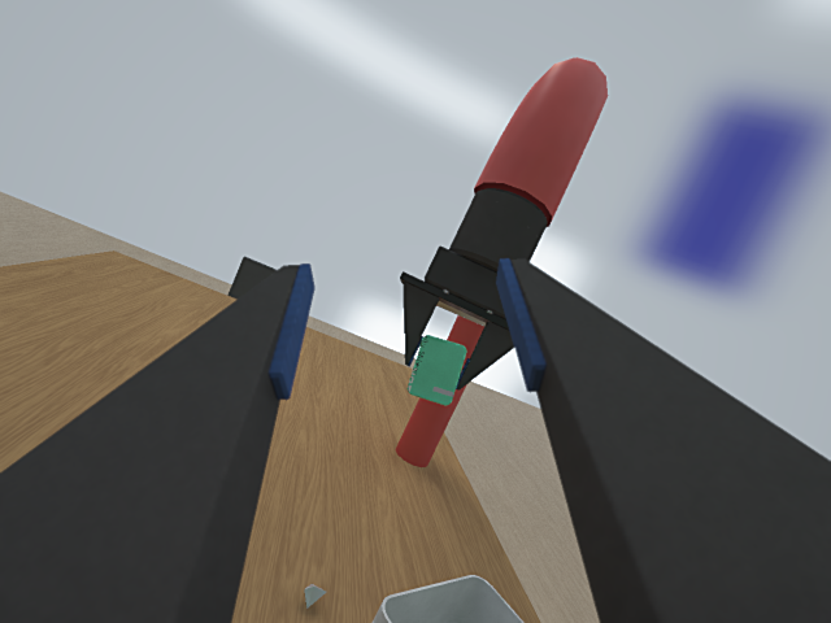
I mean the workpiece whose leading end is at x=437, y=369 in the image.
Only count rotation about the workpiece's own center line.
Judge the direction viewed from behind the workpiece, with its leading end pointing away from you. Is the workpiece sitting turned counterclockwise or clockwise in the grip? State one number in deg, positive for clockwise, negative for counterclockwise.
8

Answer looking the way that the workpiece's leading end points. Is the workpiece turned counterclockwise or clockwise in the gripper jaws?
Clockwise

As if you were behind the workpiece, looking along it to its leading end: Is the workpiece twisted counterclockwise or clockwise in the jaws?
Clockwise
